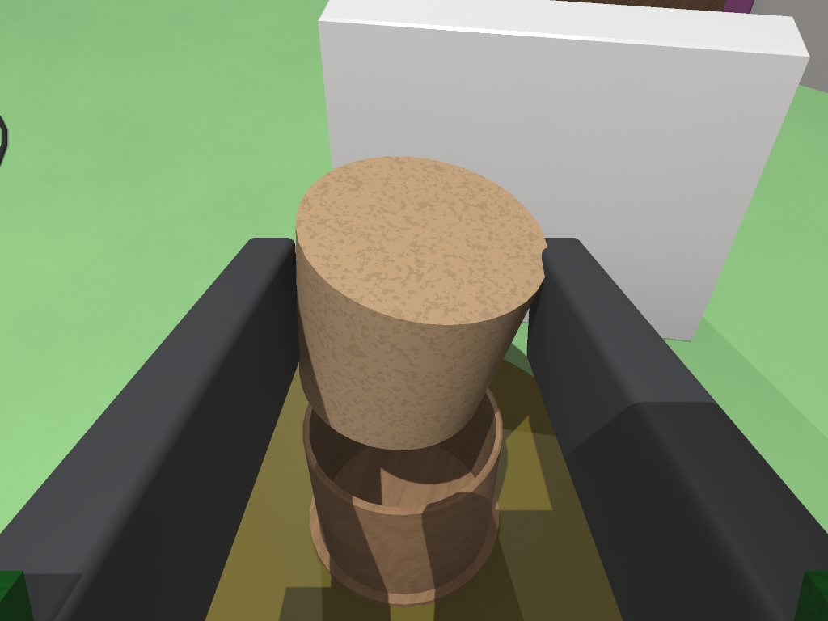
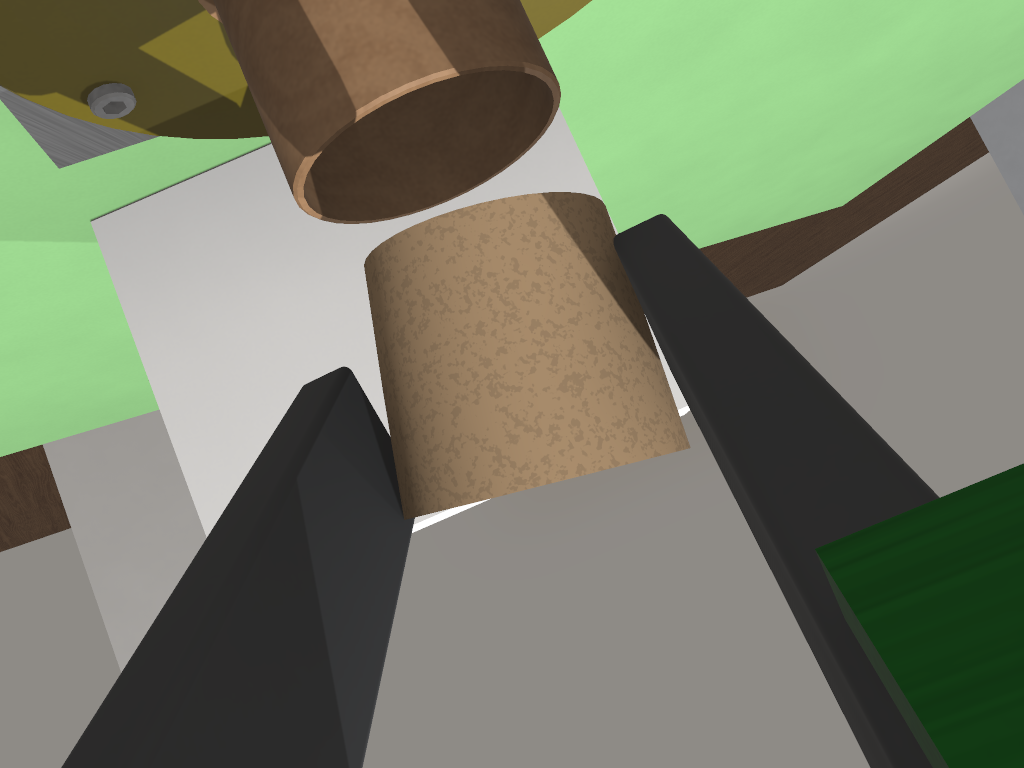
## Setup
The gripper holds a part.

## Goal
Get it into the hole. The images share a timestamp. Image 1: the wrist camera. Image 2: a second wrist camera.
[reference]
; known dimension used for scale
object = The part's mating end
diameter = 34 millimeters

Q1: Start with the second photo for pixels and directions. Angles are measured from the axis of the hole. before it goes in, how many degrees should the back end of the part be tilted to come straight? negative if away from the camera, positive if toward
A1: +2.0°
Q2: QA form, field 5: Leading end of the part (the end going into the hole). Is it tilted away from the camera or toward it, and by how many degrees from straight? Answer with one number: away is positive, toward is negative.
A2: -2.0°
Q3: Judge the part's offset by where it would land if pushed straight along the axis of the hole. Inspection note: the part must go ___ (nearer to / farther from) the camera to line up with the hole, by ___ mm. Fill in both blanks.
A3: Nearer to, 0.8 mm
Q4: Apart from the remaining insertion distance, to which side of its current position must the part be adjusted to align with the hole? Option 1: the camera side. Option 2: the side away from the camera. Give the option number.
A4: 1
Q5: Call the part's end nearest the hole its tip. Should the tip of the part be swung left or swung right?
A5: It should be swung left.
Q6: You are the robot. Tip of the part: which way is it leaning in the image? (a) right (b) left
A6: a
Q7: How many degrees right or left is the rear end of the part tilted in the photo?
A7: 9.4° left.
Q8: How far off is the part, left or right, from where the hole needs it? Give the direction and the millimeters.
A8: 1.8 mm right
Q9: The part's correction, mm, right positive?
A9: -1.8 mm
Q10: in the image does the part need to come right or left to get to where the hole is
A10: left
